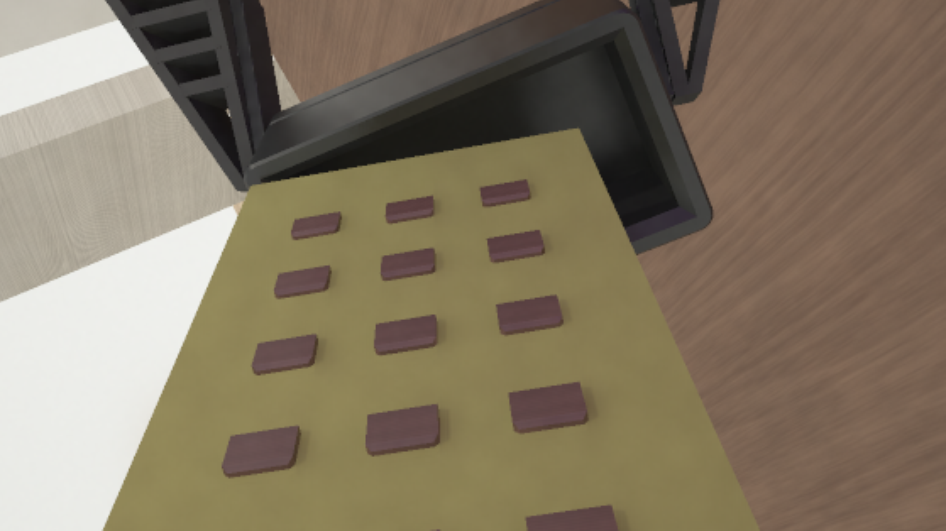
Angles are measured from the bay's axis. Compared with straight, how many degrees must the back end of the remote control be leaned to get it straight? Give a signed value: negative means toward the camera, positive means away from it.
-2°
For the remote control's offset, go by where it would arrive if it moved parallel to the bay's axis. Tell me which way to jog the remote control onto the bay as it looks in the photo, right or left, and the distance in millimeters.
Right, 6.7 millimeters
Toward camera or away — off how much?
2.2 mm away from the camera.
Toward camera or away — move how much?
2.2 mm toward the camera.
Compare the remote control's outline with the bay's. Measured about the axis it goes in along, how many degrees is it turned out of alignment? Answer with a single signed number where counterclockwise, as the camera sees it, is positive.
-13 degrees
